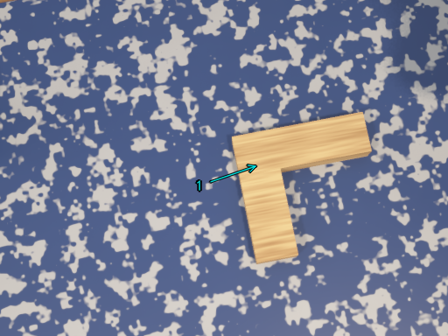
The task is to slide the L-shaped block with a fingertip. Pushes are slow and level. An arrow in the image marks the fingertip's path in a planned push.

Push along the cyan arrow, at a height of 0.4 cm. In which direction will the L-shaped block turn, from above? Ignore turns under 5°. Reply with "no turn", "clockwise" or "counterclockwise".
clockwise
